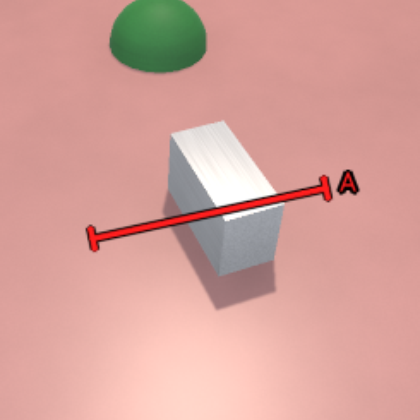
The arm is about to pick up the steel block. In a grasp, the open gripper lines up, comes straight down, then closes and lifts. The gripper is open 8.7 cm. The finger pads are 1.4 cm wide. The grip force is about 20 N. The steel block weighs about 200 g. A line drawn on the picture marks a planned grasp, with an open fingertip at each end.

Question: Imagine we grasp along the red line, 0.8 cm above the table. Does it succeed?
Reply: Yes
